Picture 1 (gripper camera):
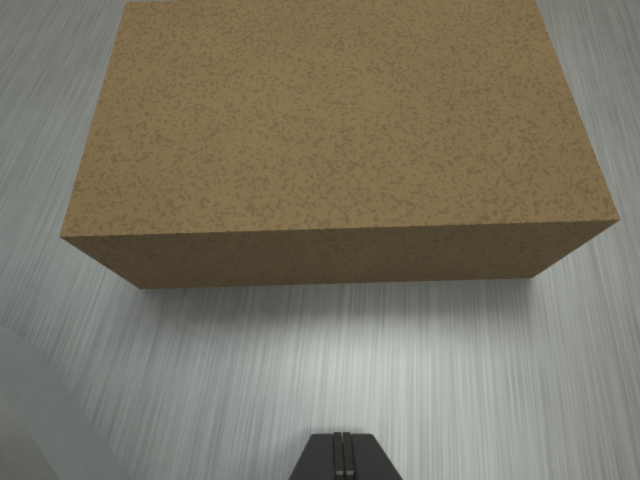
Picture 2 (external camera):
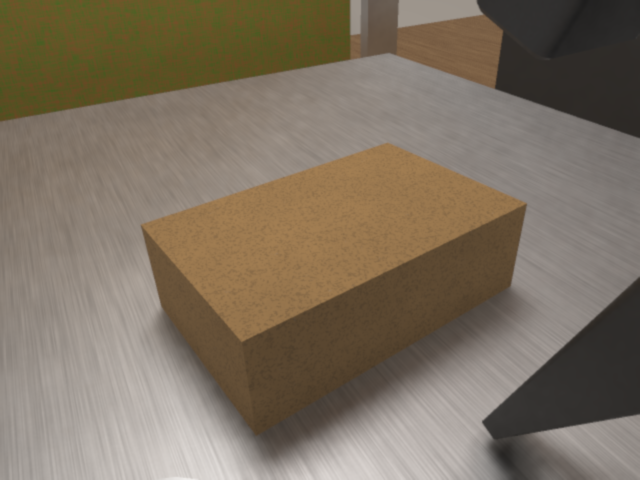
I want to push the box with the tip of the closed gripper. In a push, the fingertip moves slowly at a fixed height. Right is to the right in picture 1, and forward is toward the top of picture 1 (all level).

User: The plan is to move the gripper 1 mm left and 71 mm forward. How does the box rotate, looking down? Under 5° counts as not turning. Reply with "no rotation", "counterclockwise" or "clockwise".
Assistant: no rotation
